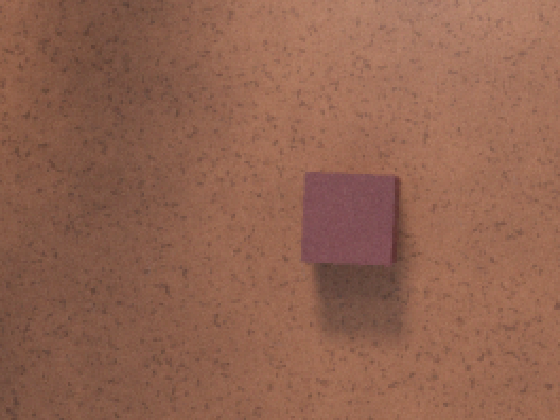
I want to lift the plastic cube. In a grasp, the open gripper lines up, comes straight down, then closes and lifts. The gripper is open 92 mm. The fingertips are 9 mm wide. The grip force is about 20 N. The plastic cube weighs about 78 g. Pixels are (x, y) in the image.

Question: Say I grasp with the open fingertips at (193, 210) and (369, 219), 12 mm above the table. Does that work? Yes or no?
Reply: No
